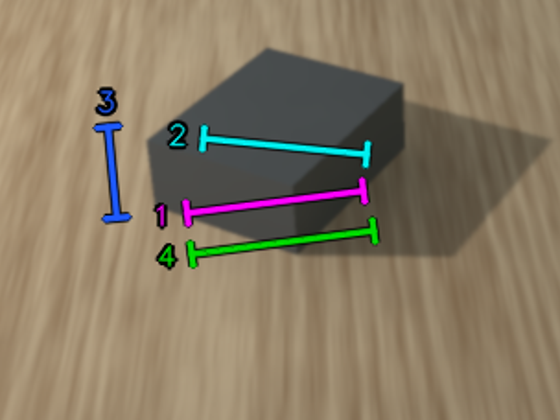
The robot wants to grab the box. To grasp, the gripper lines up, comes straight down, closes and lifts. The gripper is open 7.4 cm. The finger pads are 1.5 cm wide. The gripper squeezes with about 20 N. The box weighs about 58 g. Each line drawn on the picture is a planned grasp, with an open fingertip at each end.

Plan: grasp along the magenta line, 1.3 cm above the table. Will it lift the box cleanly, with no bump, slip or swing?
No.
